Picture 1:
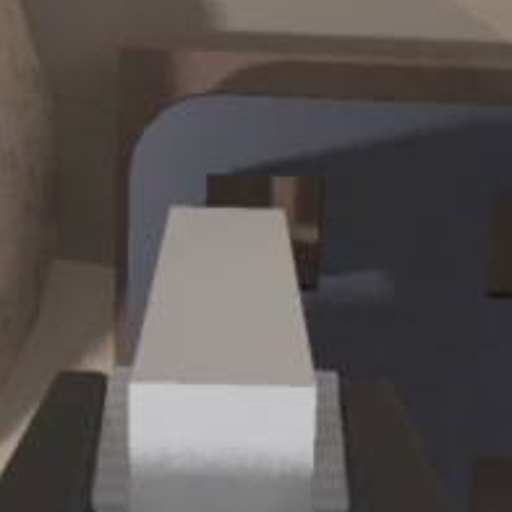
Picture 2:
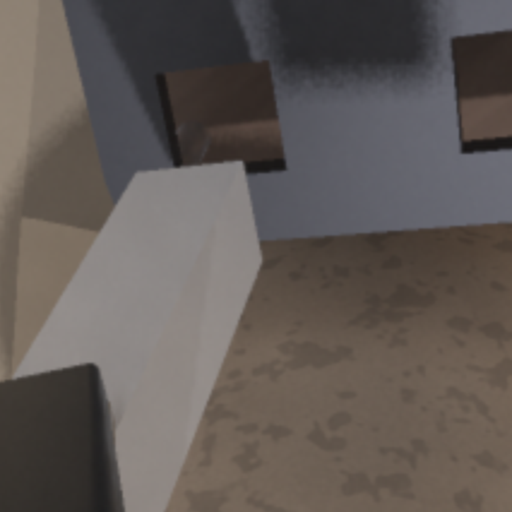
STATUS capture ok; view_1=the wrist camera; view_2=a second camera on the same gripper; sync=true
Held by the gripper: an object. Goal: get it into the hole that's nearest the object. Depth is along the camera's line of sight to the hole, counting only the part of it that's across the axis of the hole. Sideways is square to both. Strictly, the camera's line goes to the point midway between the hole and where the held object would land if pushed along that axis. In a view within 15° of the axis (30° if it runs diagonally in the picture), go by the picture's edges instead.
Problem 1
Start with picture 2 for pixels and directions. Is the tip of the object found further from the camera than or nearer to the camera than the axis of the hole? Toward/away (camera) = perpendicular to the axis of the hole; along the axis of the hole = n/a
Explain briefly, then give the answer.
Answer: Tip at [199, 216], hole at [221, 122]
Gap along the axis ≈ 16.6 mm
Pushed straight in, it lands at [229, 155]
Its miss has a component of 25.7 px further from the camera
Scale that way ≈ 7.64 px/mm
Offset = 25.7 / 7.64 = 3.4 mm
Answer: Further
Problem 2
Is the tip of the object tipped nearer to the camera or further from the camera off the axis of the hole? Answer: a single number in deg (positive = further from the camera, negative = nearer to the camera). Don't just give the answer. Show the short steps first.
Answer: If it were straight, the object would be seen about 29° from end-on
It's seen about 29° from end-on
Its rear end leans 29 - 29 = 0°
Answer: 0
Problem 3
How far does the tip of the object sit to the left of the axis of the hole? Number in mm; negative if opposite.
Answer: -2.7
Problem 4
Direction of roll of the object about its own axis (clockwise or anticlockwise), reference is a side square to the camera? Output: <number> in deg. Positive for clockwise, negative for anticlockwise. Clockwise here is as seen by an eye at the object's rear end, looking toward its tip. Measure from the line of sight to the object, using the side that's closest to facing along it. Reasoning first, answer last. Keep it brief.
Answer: Across its tip, its midline runs from [147, 221] to [252, 211]
Square to the camera, that would run from [150, 192] to [248, 240]
So it's rolled about 35° anticlockwise
Answer: -35
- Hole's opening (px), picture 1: [262, 233]
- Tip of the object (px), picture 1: [226, 263]
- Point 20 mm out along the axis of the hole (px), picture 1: [266, 269]
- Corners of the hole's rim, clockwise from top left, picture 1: [206, 173], [323, 177], [317, 291], [202, 287]
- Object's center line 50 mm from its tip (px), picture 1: [222, 402]
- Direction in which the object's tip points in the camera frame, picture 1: [0.00, -0.26, 0.97]
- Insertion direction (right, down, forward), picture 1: [0.00, -0.26, 0.97]
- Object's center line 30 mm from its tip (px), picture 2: [130, 358]
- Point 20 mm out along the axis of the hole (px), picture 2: [183, 195]
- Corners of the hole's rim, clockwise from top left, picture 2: [154, 74], [269, 59], [287, 170], [176, 181]
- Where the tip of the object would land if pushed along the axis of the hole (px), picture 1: [226, 233]
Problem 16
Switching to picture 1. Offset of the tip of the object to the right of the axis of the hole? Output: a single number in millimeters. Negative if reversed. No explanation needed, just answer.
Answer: -4.3
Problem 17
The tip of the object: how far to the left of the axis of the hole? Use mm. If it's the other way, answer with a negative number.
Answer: 4.3
